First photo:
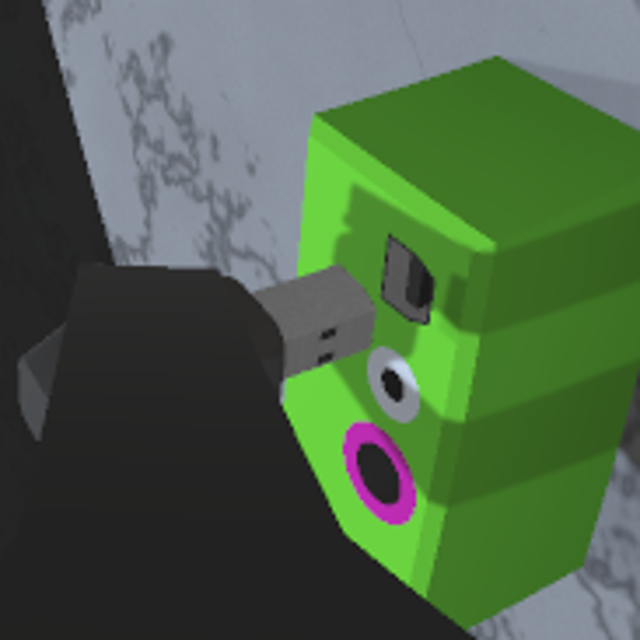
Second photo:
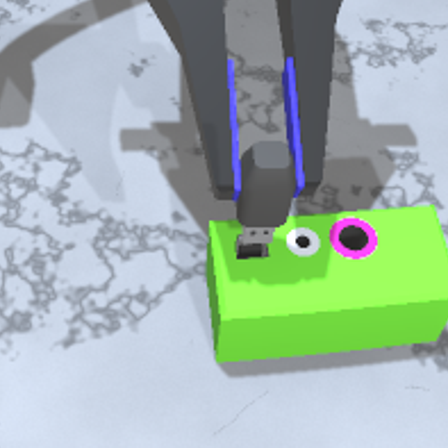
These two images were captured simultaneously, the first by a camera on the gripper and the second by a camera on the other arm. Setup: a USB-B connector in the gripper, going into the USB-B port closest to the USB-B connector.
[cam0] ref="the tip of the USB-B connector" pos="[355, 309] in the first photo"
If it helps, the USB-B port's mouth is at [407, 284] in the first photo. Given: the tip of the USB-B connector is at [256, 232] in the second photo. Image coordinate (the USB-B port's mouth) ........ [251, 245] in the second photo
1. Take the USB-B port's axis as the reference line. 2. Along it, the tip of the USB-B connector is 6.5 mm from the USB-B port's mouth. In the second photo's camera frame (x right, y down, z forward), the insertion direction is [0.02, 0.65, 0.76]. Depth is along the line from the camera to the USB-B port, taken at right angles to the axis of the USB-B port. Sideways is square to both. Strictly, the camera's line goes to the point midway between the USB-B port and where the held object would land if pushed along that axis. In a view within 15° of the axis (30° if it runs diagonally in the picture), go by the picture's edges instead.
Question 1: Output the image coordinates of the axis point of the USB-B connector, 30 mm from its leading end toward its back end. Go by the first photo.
[83, 394]
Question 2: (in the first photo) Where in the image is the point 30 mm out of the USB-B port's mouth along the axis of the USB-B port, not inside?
[150, 372]
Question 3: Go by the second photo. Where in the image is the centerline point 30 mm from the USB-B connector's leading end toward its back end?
[269, 166]
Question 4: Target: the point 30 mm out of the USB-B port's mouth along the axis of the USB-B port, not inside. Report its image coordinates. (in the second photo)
[260, 180]
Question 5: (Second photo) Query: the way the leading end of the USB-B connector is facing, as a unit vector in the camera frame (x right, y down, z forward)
[0.00, 0.63, 0.78]
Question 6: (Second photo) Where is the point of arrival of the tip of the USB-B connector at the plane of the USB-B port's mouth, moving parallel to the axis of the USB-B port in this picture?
[254, 245]
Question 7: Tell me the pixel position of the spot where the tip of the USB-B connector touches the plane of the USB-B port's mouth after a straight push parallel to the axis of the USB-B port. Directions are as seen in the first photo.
[406, 289]
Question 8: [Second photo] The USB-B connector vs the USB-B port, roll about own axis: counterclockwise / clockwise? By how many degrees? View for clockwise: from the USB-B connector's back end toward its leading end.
clockwise, 3 deg
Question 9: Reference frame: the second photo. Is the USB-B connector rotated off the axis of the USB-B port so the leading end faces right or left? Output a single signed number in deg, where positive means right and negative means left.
-1
